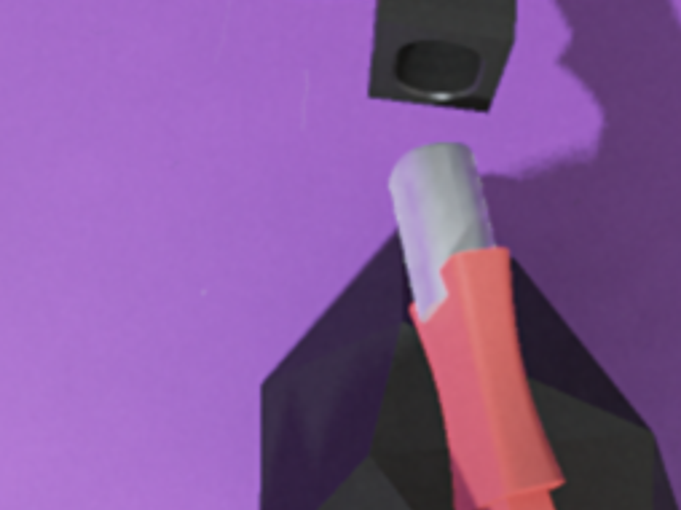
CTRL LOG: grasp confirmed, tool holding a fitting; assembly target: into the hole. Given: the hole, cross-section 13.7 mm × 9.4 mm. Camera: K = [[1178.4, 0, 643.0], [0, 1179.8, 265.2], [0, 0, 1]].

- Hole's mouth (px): (437, 70)
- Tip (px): (430, 163)
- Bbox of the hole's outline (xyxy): [394, 42, 481, 97]
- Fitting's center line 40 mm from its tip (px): (507, 503)
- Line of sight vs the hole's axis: 63°
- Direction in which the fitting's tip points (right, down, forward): [-0.25, -0.94, 0.24]
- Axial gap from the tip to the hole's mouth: 0.96 cm
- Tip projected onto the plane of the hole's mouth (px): (435, 89)
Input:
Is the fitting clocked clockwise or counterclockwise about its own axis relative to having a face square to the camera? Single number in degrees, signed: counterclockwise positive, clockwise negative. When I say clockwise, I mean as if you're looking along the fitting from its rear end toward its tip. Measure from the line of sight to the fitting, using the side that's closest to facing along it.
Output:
-19
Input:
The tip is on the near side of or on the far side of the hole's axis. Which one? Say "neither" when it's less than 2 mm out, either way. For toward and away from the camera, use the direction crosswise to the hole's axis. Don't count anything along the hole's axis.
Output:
Far side
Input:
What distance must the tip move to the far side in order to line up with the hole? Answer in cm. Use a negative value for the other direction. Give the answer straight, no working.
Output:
-0.47
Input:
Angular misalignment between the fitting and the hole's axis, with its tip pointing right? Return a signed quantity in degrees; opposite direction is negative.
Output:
-16
